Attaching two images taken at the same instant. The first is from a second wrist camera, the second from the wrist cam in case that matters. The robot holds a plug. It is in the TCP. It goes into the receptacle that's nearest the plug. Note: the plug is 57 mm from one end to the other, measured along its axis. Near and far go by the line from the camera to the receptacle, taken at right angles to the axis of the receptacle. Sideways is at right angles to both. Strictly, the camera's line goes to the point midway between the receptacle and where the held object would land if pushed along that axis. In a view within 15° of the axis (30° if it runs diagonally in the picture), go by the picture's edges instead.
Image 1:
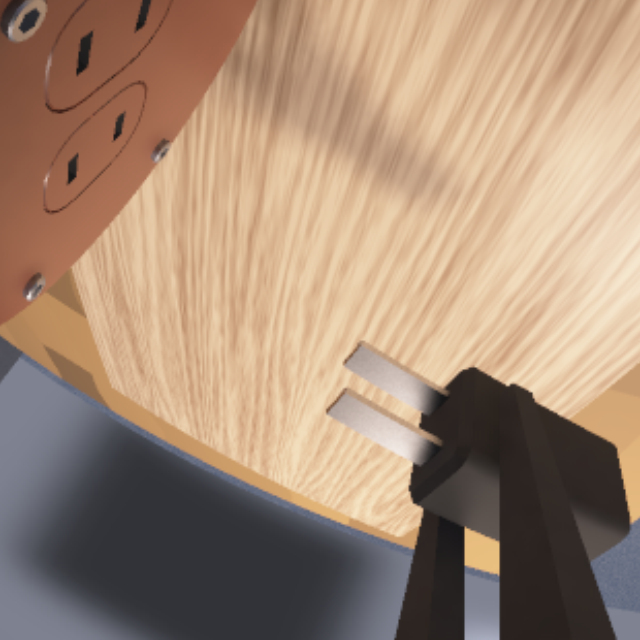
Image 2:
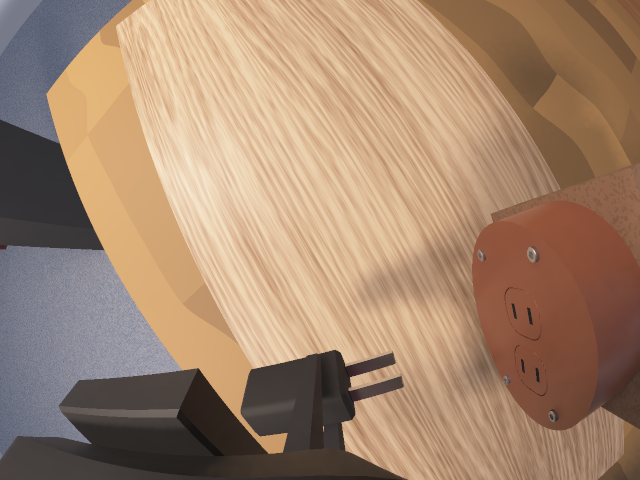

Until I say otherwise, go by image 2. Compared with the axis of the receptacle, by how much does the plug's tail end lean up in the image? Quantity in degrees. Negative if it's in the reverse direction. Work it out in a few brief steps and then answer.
Tip at [398, 367]
50 mm back along its center line: [268, 400]
If it were straight, that would be at [268, 400]
The difference has a component of 0.0 px down in the image
At about 2.53 px/mm, that's 0.0 / 2.53 = 0.0 mm
Its tail end leans asin(0.0 / 50) = 0° that way
Answer: 0
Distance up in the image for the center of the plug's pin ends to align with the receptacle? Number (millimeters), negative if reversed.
+1.6
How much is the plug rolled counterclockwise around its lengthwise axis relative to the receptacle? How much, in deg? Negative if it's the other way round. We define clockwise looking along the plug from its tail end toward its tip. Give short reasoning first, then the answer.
Across its tip, its midline runs from [393, 355] to [403, 381]
Matched to the receptacle, that would run from [395, 361] to [401, 375]
So it's rolled about 23° clockwise
Answer: -23
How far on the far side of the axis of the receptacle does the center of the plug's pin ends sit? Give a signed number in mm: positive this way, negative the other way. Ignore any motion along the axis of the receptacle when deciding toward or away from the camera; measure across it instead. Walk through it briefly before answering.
Image 2: tip at [398, 367], receptacle at [521, 313]
Image 1: tip at [343, 374], receptacle at [96, 147]
Let g be the gap along the axis, d the offset away from image 2's camera, and s the offset downward in image 2
s ≈ 1.6 mm
In image 2 it looks 46.7 mm out along the axis: 0.88 g + 0.47 d = 46.7
In image 1 it looks 6.7 mm across the axis (down is positive): -0.99 d - 0.12 s = 6.7
Solving: g = 56.8 mm, d = -7.0 mm
Answer: -7.0
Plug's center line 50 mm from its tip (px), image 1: [572, 496]
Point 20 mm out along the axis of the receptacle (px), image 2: [481, 332]
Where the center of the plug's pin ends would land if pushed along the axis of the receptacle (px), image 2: [530, 313]
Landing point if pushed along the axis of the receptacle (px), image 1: [69, 176]
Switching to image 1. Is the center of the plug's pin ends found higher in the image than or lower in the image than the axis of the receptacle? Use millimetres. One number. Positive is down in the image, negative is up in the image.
+6.8
